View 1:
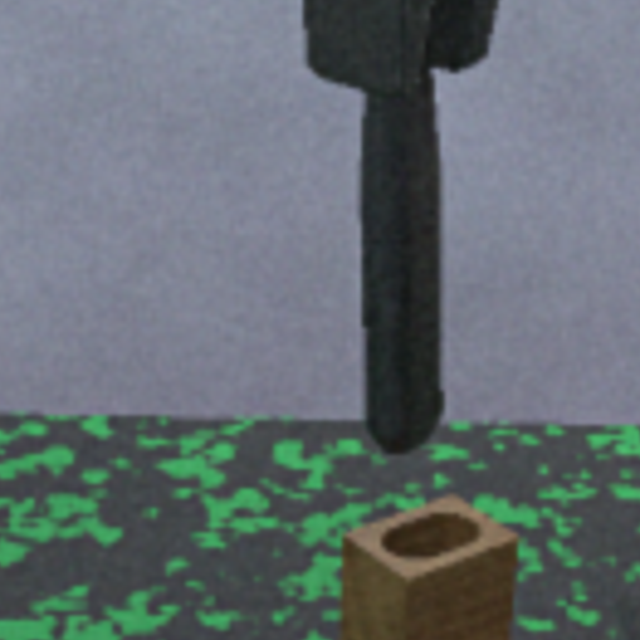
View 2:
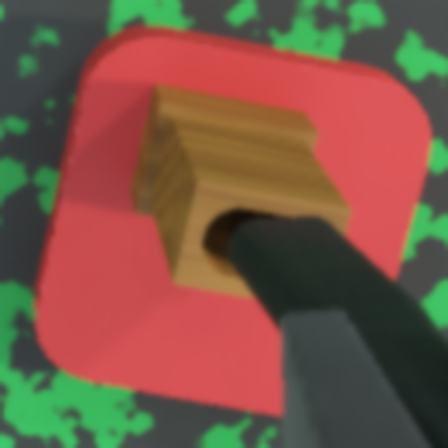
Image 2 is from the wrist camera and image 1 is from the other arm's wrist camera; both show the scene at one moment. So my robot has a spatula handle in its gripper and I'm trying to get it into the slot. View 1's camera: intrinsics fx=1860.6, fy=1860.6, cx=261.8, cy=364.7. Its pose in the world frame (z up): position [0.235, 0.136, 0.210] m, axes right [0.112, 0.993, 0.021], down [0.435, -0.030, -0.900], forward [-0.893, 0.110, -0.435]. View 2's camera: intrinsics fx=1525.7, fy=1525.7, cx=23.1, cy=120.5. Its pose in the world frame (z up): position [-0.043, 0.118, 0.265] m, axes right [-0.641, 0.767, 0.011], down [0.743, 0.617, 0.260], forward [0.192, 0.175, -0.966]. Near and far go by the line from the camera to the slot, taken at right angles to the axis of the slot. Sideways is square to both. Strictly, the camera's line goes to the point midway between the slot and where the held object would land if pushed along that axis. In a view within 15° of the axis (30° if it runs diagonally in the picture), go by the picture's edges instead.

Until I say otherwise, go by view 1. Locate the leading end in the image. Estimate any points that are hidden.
[404, 444]
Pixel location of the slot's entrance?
[431, 535]
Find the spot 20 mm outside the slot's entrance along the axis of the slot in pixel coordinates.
[439, 421]
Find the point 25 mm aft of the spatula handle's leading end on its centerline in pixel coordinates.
[402, 290]
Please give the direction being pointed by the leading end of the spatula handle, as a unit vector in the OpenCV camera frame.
[0.04, 0.94, 0.34]
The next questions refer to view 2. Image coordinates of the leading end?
[277, 240]
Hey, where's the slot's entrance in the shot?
[262, 247]
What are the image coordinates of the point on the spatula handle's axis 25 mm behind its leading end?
[321, 289]
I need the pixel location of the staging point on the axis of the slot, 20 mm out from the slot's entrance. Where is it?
[287, 299]
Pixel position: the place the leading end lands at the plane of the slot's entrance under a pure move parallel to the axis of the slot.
[260, 207]
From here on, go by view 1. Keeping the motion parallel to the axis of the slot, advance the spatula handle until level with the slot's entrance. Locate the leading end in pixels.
[400, 522]
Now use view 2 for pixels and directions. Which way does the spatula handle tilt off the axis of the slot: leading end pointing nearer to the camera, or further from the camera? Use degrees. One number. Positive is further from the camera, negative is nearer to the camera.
+5.0
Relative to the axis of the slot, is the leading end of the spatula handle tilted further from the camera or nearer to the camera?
Further
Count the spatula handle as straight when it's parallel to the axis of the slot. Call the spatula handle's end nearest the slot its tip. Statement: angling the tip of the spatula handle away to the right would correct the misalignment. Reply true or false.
true
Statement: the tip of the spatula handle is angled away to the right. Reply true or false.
false
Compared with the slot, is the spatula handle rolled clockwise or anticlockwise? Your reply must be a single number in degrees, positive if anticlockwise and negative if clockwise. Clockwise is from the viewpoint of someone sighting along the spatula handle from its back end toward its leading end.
+15.7
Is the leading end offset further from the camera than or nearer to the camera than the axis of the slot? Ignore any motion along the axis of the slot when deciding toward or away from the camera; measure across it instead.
Nearer
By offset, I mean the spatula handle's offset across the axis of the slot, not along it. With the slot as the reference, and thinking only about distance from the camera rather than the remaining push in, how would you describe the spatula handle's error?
Closer to the camera than the target
